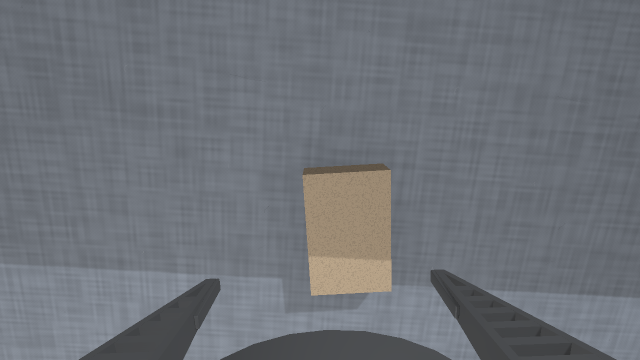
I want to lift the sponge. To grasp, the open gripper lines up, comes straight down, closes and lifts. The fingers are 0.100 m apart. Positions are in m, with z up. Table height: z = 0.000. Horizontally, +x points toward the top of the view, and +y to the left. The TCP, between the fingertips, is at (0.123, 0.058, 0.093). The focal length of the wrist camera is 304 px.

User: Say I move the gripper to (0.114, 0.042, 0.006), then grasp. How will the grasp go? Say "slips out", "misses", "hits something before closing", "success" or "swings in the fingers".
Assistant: success

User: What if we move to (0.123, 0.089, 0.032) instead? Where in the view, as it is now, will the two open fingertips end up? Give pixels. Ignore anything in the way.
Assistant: (202, 233) and (352, 227)

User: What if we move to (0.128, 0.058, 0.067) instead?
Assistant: (234, 251) and (414, 244)

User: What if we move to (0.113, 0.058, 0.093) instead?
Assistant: (221, 302) and (428, 294)

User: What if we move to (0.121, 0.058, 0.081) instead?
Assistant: (227, 274) and (421, 266)
